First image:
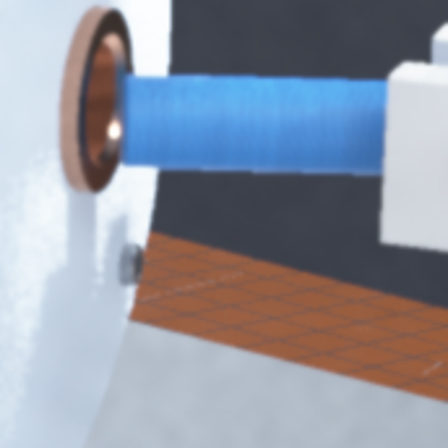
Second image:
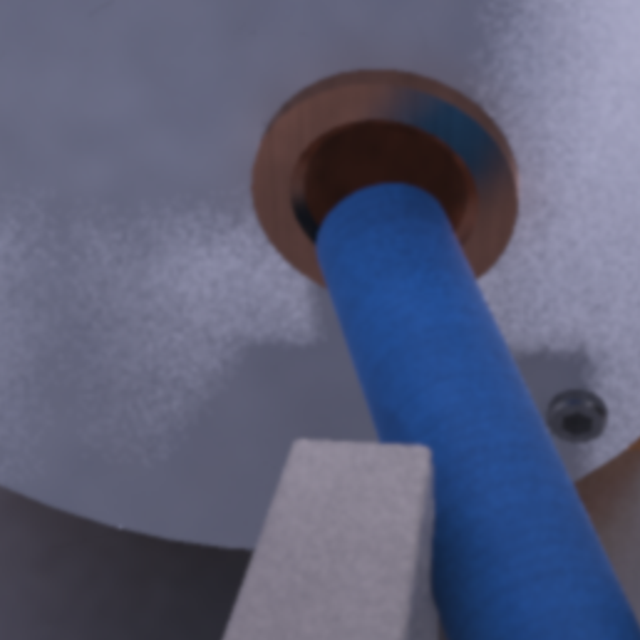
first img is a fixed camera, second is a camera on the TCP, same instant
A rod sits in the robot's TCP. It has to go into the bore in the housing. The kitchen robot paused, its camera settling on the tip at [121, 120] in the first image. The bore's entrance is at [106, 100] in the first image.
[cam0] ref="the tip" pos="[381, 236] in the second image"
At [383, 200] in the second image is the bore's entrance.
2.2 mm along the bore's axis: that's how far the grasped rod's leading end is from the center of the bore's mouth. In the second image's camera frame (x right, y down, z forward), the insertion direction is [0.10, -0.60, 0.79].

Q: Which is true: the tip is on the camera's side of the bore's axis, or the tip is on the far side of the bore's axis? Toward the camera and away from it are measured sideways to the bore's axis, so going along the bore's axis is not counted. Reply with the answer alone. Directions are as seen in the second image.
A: Far side
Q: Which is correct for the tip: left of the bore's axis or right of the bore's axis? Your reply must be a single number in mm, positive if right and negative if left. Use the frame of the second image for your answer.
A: 0
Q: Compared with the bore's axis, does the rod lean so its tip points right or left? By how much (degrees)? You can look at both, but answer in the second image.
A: 20 deg left
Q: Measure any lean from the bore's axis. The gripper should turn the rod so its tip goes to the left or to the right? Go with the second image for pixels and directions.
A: So the tip goes to the right.
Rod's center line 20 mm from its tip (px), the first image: [264, 124]
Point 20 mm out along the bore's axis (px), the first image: [244, 115]
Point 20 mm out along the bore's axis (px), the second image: [354, 335]
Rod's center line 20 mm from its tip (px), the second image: [435, 371]
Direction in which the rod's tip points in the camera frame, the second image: [-0.26, -0.59, 0.77]
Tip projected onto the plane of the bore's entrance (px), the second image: [383, 222]
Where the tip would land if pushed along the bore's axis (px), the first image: [105, 119]
